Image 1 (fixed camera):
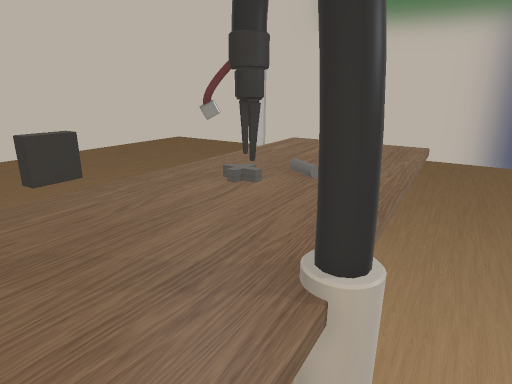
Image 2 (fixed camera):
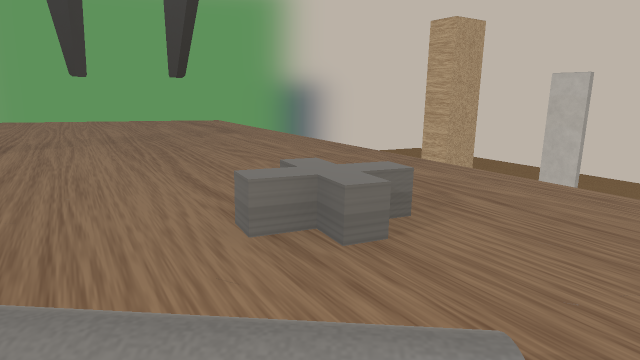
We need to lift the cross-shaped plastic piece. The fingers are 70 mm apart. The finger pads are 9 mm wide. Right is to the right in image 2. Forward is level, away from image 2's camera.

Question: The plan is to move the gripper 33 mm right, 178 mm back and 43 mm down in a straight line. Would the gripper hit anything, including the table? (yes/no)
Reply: no
